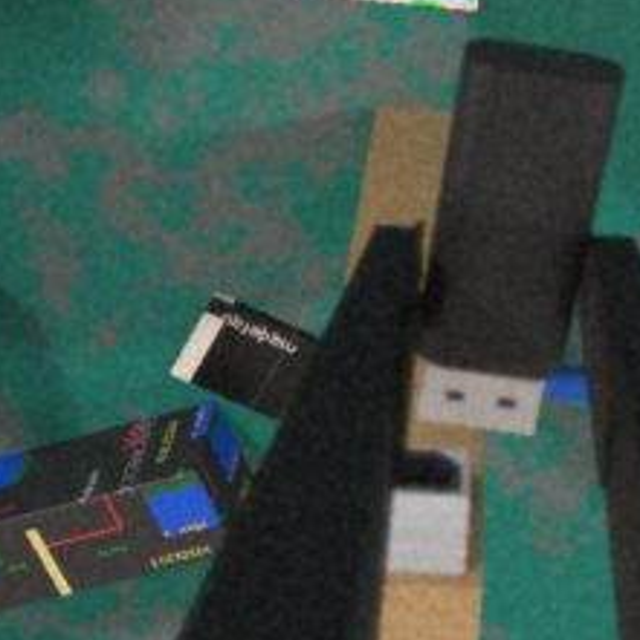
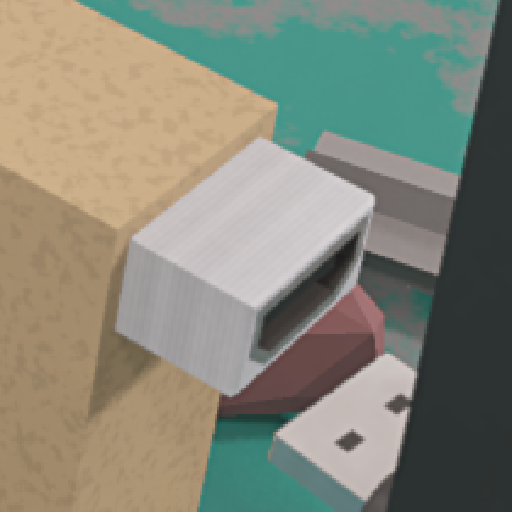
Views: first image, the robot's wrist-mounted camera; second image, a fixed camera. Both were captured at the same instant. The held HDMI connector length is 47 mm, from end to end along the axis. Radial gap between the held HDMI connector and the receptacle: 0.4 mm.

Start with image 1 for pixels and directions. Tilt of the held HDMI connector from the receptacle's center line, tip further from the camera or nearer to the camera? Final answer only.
nearer
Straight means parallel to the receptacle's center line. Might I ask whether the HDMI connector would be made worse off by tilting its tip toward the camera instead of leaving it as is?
Yes
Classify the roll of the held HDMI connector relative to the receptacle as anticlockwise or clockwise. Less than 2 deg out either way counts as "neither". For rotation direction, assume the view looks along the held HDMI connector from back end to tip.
neither
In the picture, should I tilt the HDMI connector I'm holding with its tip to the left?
No
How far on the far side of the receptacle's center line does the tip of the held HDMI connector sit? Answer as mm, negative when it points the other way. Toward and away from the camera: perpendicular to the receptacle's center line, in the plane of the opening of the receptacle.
+0.7
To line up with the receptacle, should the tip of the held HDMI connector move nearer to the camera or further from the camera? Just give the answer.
nearer
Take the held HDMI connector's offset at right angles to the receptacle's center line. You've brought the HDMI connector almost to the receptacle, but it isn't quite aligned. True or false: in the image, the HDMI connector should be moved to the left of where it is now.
True
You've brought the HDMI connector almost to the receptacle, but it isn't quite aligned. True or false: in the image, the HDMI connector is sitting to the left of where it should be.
False
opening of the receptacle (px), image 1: [392, 468]
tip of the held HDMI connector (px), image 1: [475, 417]
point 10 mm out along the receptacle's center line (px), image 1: [395, 402]
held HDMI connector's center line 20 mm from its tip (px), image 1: [502, 275]
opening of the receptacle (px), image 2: [307, 296]
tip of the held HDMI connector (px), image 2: [324, 412]
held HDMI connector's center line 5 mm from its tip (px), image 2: [375, 449]
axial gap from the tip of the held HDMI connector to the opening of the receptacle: 7.8 mm
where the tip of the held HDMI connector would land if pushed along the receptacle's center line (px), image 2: [240, 363]
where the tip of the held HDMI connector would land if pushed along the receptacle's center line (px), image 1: [472, 468]
